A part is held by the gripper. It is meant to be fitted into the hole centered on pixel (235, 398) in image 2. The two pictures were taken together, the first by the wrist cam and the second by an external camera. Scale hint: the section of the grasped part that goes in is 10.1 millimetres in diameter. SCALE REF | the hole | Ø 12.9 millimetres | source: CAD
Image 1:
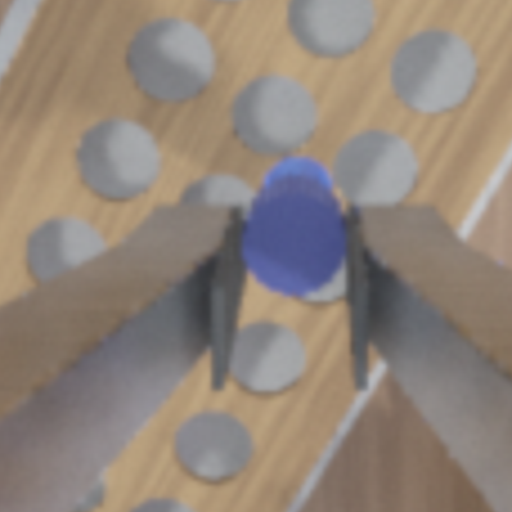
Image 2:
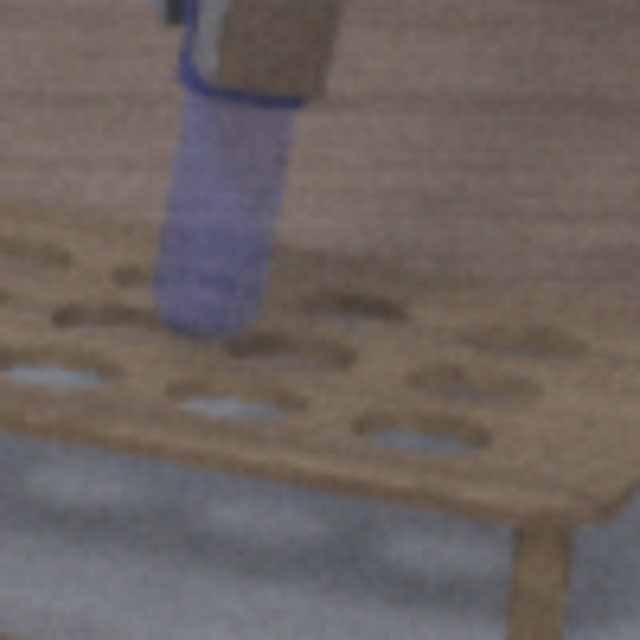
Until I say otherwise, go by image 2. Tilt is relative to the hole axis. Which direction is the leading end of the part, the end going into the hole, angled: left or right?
left
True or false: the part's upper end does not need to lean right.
true
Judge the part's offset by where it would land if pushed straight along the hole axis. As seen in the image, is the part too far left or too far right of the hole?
Too far left
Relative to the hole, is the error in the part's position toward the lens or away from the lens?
Away from the lens
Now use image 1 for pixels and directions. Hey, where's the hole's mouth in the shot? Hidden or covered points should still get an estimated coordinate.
(375, 172)
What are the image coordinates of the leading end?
(298, 184)
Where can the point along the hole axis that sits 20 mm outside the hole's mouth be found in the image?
(382, 213)
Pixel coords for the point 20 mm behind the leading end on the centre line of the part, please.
(296, 214)
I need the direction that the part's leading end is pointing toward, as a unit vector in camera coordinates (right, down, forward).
[0.00, -0.13, 0.99]
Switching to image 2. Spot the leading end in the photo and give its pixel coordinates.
(199, 340)
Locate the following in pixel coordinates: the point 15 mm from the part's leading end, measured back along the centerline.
(226, 186)
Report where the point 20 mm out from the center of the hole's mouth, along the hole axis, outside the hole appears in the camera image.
(254, 187)
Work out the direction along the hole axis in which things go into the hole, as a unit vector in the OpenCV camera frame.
[-0.05, 0.97, 0.24]
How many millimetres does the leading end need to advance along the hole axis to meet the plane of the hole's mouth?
2.0 mm
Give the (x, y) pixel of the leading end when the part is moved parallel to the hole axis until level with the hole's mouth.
(197, 361)
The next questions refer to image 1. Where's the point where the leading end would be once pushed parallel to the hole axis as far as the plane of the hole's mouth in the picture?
(298, 180)
